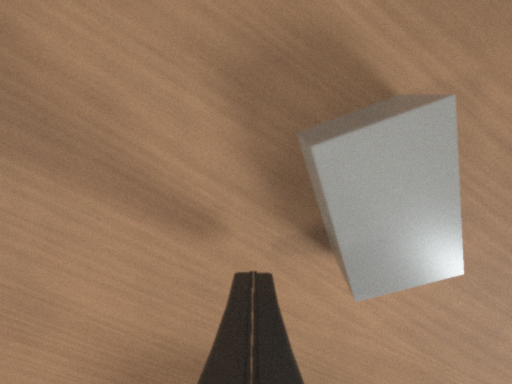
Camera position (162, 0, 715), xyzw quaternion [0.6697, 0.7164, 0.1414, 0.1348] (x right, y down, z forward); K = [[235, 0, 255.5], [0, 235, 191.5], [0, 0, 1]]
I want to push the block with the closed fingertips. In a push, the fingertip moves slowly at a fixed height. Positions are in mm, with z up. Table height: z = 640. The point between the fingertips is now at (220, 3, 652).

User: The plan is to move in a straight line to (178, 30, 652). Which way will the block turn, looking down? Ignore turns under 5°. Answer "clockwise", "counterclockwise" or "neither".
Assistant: clockwise

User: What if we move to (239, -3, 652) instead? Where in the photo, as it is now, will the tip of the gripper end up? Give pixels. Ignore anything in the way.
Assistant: (233, 318)

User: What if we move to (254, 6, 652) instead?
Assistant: (256, 344)
